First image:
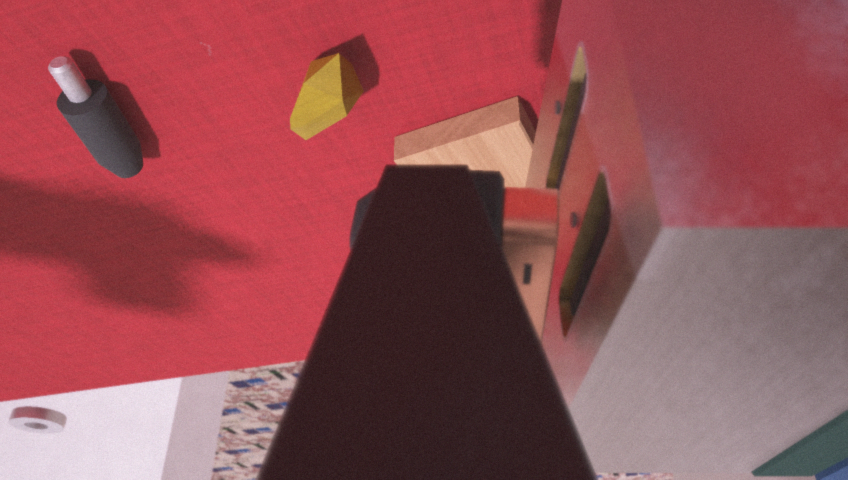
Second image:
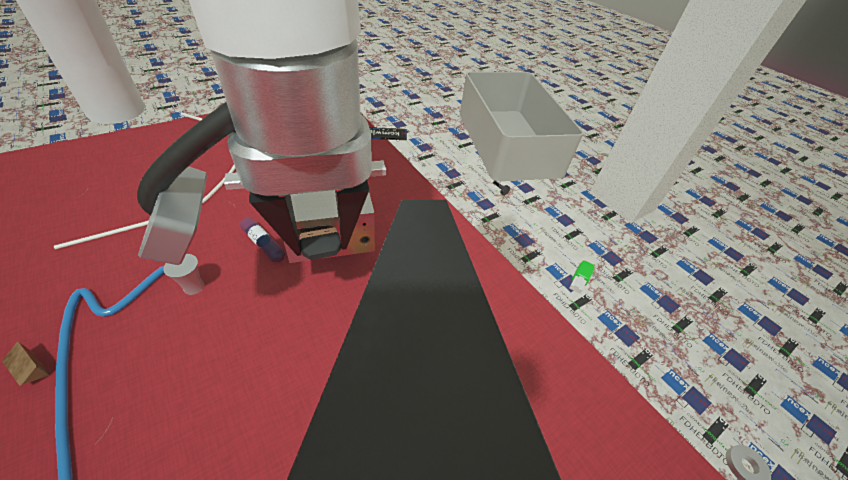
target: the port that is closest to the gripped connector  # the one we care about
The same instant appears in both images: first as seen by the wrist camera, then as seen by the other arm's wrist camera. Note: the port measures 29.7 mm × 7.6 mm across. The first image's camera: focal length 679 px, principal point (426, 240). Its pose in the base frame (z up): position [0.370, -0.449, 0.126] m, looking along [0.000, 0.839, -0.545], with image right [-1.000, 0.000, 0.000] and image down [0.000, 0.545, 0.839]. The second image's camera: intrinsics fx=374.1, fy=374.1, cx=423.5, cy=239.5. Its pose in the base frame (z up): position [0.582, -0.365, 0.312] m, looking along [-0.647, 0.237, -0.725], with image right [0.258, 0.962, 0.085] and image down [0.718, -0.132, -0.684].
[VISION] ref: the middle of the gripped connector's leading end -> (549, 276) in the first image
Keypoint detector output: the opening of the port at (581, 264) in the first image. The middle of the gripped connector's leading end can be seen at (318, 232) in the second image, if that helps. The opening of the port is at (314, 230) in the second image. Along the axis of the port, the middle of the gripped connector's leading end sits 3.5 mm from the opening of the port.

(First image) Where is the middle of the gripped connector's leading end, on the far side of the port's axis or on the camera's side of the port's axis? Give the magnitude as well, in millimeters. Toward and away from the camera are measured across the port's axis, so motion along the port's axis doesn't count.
Far side, 2 mm
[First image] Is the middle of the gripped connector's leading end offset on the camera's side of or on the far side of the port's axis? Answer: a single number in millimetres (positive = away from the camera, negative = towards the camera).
2
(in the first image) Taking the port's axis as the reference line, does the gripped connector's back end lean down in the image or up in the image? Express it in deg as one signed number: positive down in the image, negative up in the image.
-4
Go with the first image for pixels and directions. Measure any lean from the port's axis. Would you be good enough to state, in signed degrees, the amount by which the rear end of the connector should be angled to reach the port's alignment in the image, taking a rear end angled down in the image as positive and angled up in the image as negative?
+4°
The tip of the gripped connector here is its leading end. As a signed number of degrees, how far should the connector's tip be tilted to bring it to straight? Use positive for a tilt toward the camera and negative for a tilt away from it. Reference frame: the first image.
-7°
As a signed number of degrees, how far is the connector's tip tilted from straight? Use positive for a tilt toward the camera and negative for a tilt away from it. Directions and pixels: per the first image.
+7°
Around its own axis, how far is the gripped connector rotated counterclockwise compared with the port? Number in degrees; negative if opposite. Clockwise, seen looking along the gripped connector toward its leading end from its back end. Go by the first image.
0
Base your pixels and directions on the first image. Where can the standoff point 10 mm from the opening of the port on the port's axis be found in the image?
(499, 264)
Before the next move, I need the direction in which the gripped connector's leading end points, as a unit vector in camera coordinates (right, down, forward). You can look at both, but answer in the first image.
[0.99, 0.06, -0.13]
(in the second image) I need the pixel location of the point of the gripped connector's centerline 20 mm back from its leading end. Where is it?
(322, 251)
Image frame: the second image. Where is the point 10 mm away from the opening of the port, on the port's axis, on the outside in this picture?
(315, 238)
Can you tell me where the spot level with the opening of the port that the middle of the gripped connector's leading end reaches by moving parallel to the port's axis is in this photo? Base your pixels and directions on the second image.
(318, 229)
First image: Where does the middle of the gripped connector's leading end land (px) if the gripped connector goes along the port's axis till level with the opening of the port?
(576, 276)
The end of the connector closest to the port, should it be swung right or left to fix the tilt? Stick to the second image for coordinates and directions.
It should be swung right.
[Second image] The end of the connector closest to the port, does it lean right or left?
It leans left.
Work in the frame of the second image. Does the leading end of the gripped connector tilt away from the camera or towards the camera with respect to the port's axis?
Towards
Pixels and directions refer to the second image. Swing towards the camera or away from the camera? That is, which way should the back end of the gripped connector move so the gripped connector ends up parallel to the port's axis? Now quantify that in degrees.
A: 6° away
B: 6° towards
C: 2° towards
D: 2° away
B
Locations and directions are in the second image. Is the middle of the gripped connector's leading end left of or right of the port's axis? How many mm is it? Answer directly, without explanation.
Right, 3 mm
